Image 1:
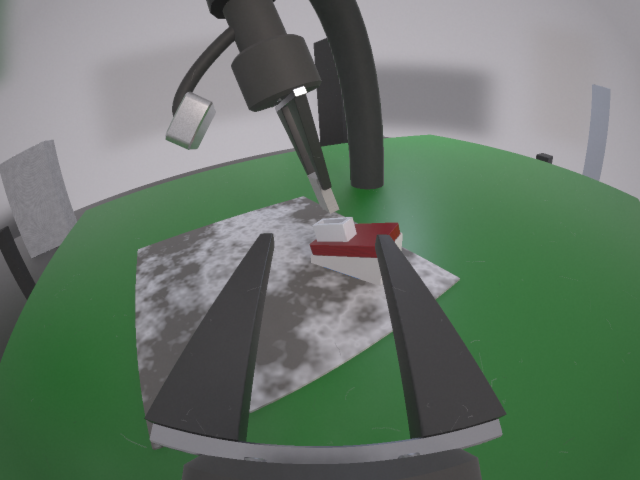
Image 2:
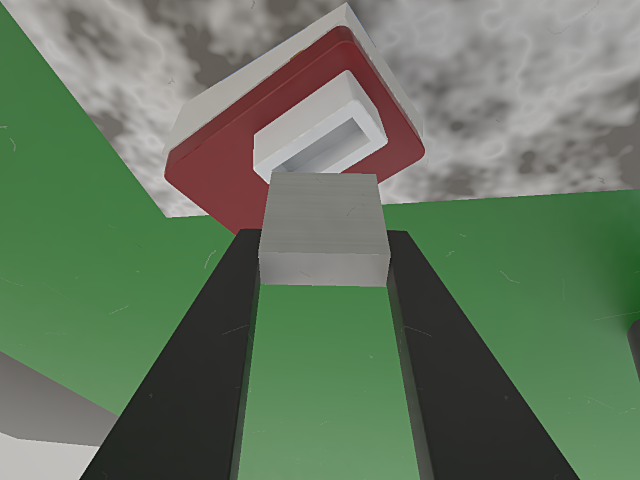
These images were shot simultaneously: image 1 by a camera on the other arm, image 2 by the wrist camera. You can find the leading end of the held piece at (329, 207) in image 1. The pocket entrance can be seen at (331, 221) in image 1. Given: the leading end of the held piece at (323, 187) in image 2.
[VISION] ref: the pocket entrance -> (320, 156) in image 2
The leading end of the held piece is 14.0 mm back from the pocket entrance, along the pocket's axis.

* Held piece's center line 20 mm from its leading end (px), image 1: (322, 189)
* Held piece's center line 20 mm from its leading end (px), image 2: (323, 228)
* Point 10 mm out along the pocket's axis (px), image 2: (323, 176)
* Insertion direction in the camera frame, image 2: [-0.08, -0.71, 0.70]
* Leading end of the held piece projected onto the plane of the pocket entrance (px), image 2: (318, 159)
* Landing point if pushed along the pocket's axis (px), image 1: (333, 220)

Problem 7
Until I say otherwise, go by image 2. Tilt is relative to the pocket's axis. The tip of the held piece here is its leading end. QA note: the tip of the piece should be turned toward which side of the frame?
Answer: Left

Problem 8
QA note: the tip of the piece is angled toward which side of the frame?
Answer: Right

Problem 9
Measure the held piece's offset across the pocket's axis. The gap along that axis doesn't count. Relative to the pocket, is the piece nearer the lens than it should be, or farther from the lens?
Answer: Farther

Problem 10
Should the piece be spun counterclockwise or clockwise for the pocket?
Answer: Counterclockwise

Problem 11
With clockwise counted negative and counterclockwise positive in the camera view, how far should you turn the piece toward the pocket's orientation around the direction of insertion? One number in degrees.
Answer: +37°

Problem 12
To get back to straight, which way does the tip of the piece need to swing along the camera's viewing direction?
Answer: Toward the camera

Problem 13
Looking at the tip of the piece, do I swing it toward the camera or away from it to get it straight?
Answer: Toward

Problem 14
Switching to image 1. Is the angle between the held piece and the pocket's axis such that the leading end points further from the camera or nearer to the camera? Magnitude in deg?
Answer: 8° further

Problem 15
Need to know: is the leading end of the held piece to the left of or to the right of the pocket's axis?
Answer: Right
